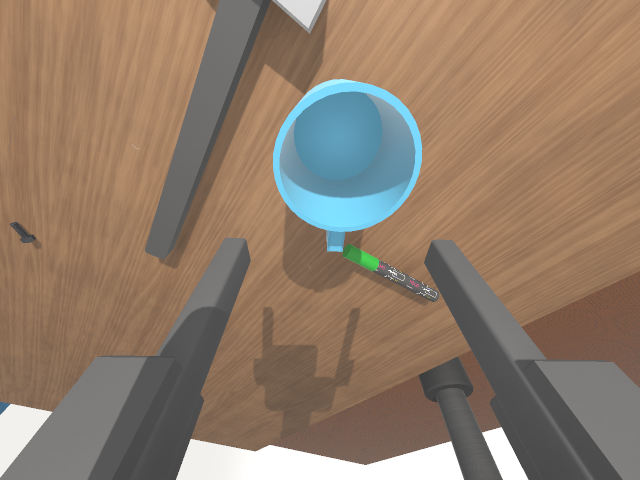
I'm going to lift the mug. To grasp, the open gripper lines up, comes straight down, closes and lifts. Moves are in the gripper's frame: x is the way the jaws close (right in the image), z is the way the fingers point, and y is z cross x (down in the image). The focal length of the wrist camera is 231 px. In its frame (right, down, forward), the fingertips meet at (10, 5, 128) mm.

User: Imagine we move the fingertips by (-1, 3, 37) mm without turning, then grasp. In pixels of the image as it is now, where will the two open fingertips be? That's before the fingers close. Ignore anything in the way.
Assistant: (262, 220) and (403, 221)

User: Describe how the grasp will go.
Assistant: It slips out as the fingers close.

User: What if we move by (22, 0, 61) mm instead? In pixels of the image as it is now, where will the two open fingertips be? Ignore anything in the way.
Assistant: (298, 200) and (426, 201)

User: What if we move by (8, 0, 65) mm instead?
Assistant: (280, 198) and (405, 199)

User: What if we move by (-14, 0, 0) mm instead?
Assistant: (223, 248) and (400, 250)

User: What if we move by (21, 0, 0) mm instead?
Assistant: (288, 249) and (464, 250)

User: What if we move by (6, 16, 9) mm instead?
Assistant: (267, 259) and (424, 261)

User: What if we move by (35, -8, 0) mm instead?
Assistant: (313, 238) and (496, 239)

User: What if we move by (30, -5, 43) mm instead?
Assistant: (307, 205) and (448, 206)

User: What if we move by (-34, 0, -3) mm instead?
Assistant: (185, 251) and (365, 252)
